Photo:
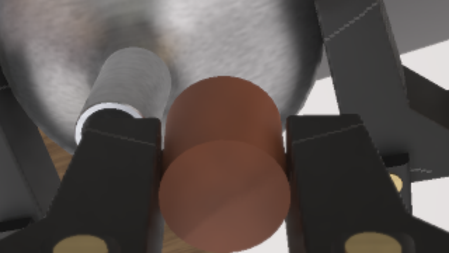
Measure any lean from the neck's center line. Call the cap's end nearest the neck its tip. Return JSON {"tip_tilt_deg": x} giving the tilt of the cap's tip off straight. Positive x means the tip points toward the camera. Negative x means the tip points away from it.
{"tip_tilt_deg": -2.0}
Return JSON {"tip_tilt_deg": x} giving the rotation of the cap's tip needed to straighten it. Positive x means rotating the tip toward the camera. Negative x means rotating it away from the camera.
{"tip_tilt_deg": 2.0}
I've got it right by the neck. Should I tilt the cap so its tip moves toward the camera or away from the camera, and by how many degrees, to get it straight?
Tip toward the camera, 2.0°
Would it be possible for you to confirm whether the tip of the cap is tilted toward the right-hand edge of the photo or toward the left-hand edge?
It is tilted toward the left-hand edge.
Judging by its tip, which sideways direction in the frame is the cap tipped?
Left
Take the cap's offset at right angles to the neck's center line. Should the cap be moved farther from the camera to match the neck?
Yes
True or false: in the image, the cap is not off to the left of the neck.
True
